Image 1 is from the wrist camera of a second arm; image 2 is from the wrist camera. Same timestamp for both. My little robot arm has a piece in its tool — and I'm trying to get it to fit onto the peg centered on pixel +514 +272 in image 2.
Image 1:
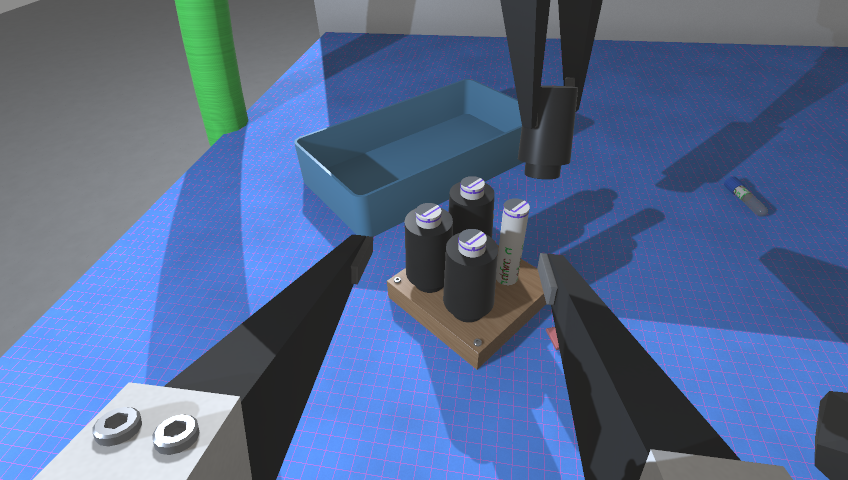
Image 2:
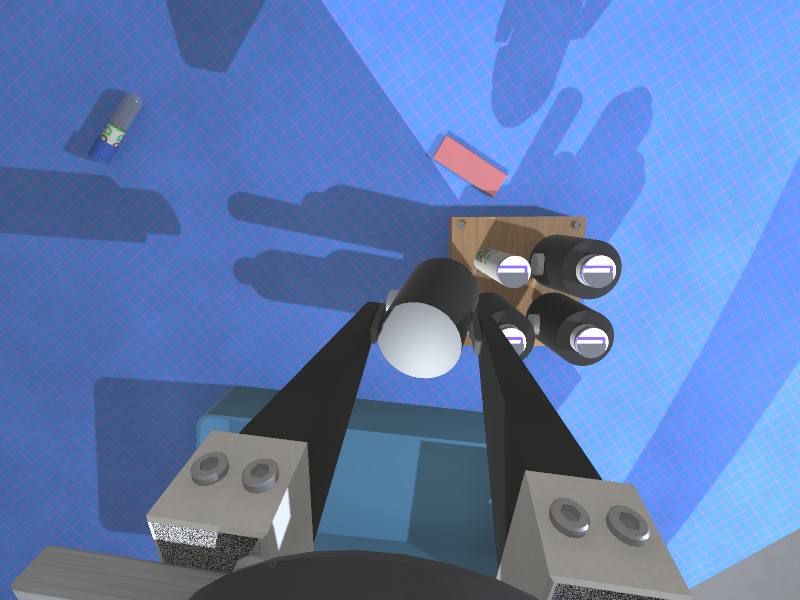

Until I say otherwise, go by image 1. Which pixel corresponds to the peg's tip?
(516, 206)
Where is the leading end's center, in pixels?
(541, 175)
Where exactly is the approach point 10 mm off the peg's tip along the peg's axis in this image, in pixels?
(518, 193)
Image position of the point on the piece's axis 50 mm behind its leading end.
(551, 96)
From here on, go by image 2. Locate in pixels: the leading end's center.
(445, 284)
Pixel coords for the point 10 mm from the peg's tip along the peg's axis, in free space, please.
(520, 274)
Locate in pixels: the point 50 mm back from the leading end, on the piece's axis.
(421, 334)
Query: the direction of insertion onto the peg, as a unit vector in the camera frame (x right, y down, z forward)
[0.01, -0.19, 0.98]
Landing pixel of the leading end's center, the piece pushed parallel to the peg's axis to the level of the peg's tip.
(445, 283)
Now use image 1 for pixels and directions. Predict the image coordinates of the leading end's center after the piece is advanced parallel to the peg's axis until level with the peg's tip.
(540, 180)
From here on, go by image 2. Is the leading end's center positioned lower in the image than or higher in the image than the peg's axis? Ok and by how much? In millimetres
Lower, 5.5 mm
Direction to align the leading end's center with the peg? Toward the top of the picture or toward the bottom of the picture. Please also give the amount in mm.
Up, 5.5 mm
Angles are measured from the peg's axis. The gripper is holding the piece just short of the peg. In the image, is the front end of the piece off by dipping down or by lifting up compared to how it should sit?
up
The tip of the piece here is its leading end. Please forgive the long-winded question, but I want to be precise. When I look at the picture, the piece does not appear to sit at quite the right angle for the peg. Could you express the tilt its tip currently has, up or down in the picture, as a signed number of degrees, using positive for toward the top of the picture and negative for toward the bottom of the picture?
+13°
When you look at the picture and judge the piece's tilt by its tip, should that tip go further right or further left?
The tip should go further left.
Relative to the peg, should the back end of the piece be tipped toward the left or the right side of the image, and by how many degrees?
Toward the right side, 16 degrees
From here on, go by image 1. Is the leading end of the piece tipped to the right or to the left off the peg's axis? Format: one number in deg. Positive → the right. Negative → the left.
3
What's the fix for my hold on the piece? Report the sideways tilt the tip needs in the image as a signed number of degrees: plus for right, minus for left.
-3°
